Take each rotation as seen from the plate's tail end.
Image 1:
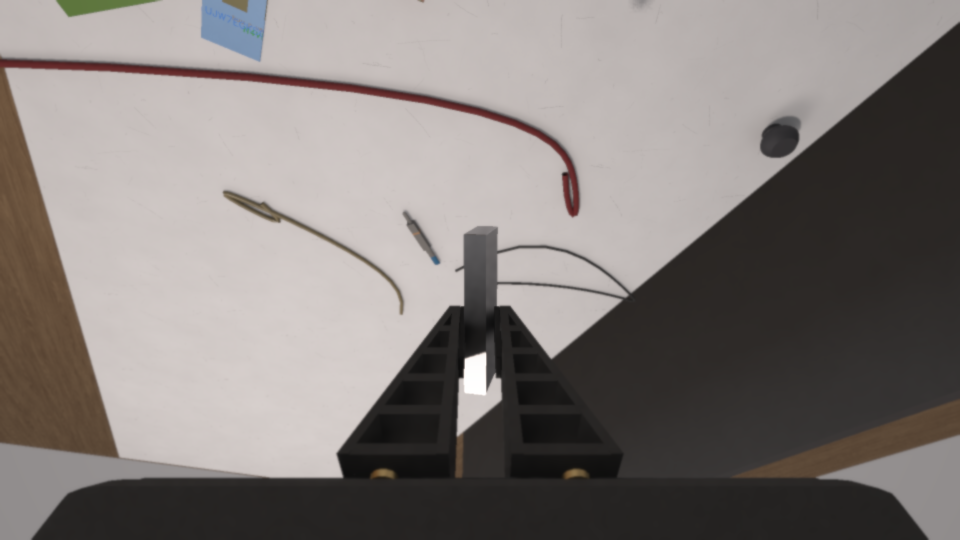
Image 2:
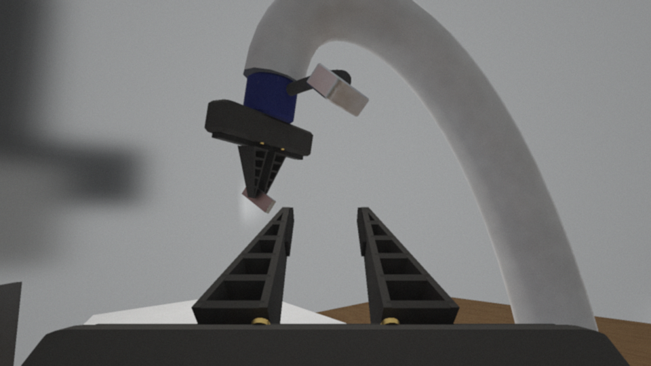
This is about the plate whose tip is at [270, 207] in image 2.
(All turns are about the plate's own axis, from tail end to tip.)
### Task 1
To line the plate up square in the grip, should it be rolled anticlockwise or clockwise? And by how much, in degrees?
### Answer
13° clockwise
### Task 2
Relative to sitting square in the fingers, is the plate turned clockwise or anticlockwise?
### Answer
anticlockwise
